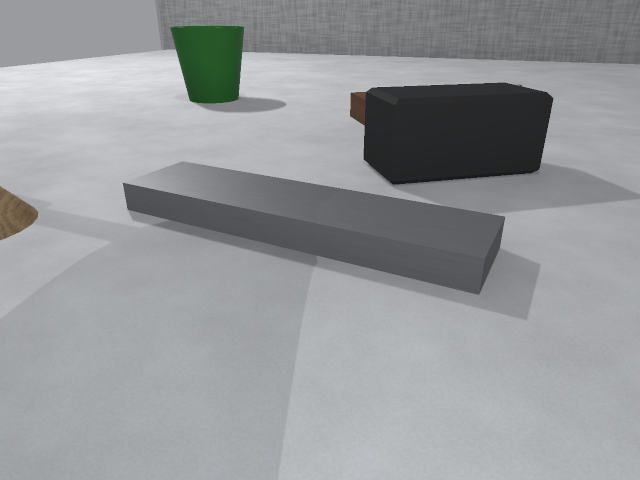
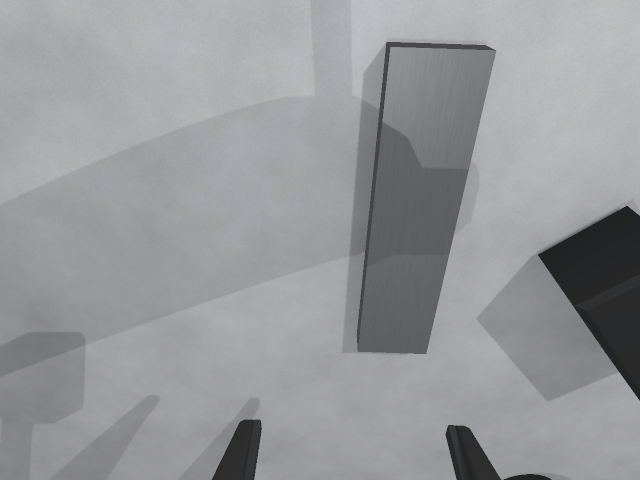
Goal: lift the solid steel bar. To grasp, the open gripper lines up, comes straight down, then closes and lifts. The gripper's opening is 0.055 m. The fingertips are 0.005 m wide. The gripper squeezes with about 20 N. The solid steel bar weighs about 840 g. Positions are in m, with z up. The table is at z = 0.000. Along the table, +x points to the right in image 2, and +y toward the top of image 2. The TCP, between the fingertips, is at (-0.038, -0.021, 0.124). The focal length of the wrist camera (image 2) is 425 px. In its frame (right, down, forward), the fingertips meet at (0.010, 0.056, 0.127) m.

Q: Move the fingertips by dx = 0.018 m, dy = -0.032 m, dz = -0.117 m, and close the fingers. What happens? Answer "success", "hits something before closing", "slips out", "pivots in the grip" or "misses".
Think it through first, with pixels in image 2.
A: Open fingertips: (325, 274) and (422, 276)
Their height above the table: 0.007 m
Way in: a finger hits the solid steel bar at (428, 281).
Answer: hits something before closing

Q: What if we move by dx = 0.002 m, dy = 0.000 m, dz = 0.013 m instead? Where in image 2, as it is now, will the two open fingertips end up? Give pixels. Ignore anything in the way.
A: (263, 467) and (466, 473)

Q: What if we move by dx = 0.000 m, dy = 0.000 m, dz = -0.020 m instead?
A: (269, 370) and (432, 375)

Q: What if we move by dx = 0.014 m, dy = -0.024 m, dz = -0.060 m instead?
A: (314, 336) and (438, 339)

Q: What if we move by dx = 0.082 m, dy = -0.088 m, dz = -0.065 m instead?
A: (442, 416) and (546, 419)

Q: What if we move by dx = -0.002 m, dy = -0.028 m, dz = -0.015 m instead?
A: (267, 434) and (418, 438)
